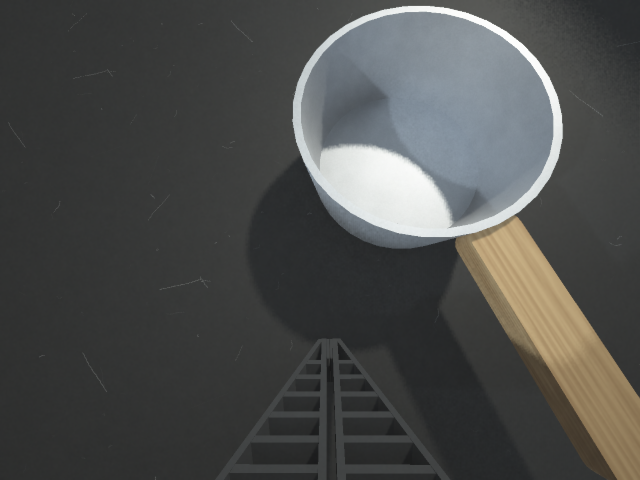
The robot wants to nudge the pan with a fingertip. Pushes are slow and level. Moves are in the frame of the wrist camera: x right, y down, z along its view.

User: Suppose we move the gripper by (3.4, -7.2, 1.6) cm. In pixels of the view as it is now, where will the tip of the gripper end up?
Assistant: (390, 209)

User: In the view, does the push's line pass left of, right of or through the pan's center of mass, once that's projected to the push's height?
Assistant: Through it

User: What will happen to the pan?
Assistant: It slides along with almost no turn.
